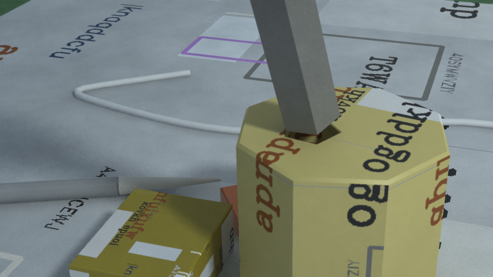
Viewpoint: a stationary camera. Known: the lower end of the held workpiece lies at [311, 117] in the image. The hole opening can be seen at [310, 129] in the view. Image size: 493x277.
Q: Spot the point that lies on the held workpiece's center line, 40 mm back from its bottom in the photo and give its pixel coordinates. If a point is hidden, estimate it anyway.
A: [286, 19]

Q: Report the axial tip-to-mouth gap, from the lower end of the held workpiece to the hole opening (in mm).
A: 5 mm

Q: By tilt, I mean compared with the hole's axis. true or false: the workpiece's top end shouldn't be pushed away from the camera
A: false

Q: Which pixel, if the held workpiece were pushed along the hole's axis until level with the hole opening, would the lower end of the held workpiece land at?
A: [310, 129]

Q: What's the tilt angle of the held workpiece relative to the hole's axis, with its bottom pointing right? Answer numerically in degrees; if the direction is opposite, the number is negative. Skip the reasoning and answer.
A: 12

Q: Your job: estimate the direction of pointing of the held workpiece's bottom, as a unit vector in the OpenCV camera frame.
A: [0.24, 0.76, 0.60]

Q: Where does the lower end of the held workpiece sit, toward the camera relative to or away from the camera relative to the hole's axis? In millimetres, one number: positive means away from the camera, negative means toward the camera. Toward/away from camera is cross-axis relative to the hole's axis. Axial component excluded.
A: 0

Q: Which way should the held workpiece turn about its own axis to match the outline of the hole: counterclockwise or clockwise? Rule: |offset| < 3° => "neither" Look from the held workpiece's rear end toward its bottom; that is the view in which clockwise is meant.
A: neither
